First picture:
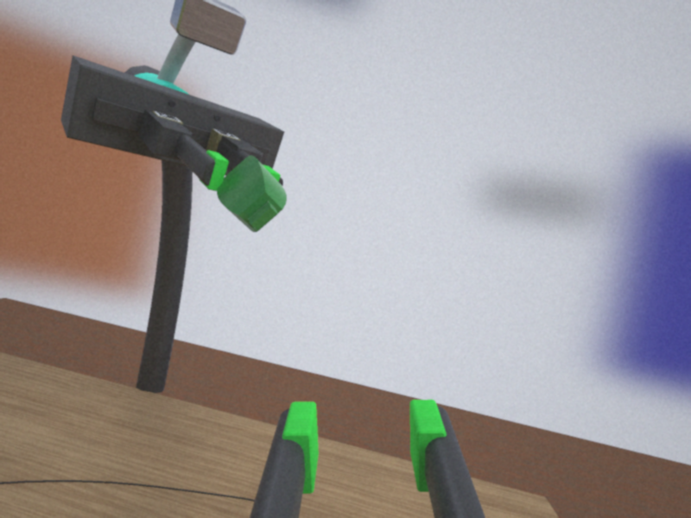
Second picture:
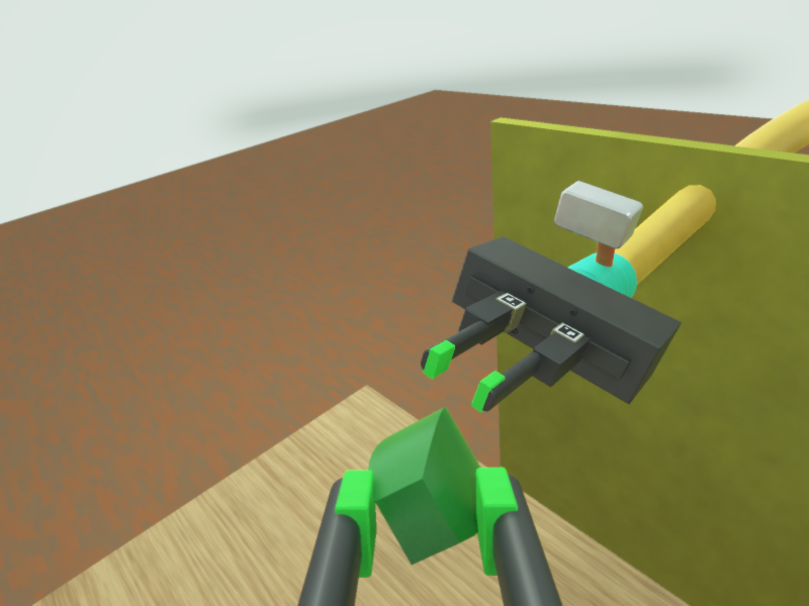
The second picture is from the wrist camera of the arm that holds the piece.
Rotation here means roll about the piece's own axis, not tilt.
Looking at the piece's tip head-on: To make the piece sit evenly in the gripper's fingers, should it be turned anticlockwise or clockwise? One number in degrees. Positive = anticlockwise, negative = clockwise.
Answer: 29
